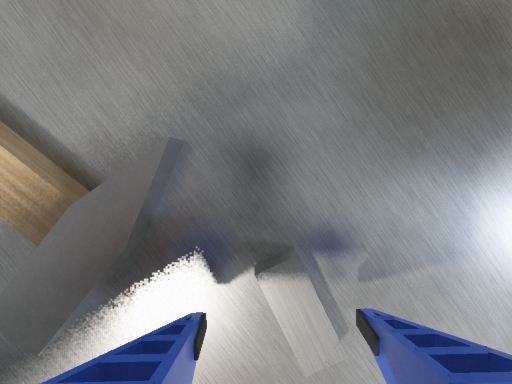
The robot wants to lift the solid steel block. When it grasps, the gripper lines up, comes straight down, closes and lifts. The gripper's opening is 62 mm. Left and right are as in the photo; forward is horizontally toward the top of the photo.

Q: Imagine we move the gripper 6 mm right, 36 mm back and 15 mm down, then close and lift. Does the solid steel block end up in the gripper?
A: No

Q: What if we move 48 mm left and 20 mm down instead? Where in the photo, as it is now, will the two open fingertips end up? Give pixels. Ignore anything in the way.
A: (112, 299) and (242, 296)
